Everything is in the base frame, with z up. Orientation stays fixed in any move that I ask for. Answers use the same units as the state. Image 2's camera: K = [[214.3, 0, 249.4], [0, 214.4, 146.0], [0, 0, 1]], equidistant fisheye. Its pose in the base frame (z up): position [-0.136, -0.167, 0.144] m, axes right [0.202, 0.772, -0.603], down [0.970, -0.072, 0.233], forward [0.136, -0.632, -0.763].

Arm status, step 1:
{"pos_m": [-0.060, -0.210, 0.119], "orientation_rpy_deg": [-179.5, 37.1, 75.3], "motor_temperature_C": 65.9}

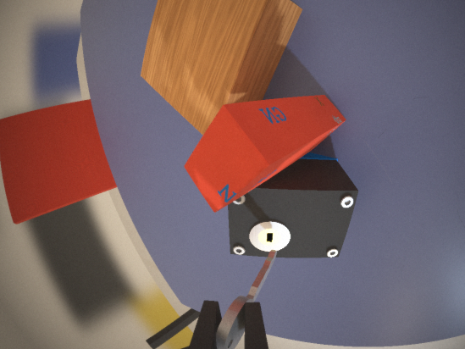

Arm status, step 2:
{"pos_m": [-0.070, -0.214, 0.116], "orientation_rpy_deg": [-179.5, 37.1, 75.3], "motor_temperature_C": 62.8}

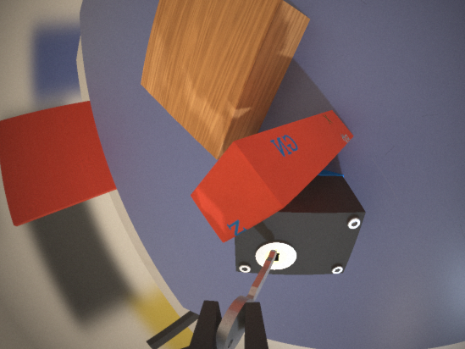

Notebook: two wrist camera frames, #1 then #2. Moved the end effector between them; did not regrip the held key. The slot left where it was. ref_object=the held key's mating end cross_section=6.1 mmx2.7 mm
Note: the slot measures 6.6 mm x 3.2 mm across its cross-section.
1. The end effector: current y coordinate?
-0.214 m
